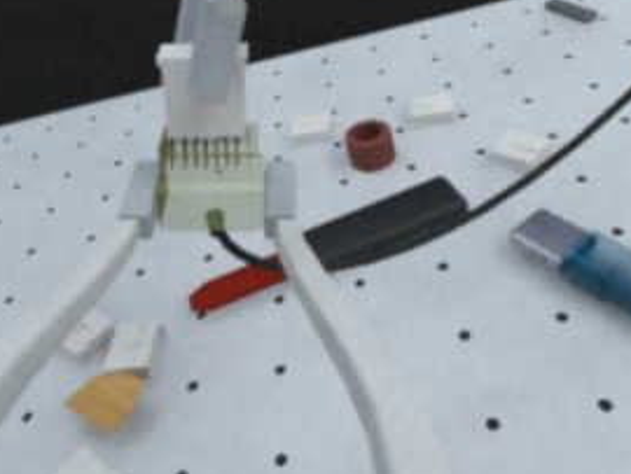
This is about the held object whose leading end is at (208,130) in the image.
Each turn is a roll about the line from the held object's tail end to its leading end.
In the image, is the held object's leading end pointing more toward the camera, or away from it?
away
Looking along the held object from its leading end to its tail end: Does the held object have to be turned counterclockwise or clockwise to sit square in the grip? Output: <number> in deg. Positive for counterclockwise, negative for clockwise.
-17
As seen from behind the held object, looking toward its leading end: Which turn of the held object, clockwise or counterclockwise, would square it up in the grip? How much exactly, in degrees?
counterclockwise, 17°
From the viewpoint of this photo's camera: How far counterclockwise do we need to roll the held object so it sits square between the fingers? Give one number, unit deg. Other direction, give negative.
17
